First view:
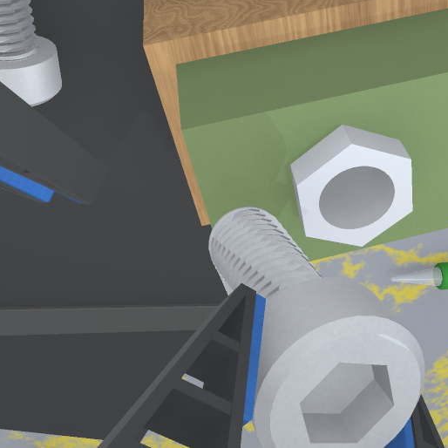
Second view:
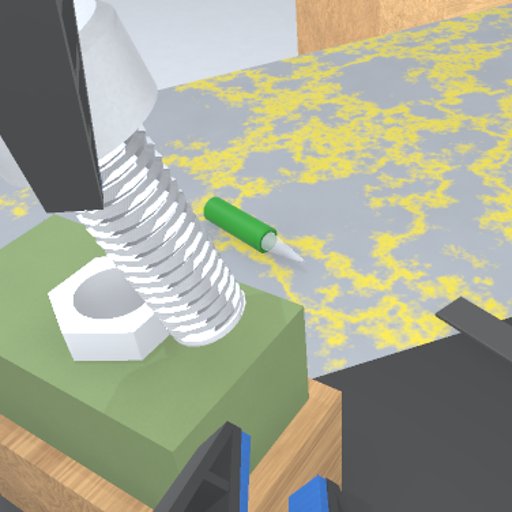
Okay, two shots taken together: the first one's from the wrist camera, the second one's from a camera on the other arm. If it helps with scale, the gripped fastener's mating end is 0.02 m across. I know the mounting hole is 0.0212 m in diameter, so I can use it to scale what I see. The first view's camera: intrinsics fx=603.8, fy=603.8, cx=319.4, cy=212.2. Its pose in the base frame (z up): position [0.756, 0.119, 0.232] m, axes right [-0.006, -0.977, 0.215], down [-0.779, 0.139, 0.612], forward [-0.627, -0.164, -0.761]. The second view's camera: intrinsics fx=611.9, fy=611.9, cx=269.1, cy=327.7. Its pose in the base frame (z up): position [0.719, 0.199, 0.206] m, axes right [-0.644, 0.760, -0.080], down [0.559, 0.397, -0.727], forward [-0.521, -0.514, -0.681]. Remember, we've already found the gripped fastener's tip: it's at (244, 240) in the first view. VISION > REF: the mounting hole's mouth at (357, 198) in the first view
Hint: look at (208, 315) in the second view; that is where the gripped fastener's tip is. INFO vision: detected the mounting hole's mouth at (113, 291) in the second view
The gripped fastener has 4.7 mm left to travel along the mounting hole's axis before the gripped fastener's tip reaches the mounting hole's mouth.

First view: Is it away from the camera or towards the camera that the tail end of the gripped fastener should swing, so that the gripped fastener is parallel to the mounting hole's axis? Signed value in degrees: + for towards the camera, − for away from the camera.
-13
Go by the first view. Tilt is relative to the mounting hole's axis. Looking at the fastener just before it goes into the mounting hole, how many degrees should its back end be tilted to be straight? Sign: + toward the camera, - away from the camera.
-13°
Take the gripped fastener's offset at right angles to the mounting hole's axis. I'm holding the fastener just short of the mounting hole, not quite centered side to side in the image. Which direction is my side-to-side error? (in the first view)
Leftward.
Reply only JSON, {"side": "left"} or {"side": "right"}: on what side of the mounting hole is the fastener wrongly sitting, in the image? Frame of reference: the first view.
{"side": "left"}
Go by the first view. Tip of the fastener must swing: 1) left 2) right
2
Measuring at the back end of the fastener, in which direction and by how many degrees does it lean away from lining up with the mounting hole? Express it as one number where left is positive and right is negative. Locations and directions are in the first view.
-12°
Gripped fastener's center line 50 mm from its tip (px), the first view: (311, 345)
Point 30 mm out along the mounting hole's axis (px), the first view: (391, 275)
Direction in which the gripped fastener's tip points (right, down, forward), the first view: [-0.36, -0.36, 0.86]
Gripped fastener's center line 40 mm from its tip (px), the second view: (116, 181)
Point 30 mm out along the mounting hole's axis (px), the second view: (80, 191)
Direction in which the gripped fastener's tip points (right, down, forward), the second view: [0.36, 0.61, 0.70]
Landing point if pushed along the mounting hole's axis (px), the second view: (211, 329)
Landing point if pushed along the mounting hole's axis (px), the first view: (242, 228)
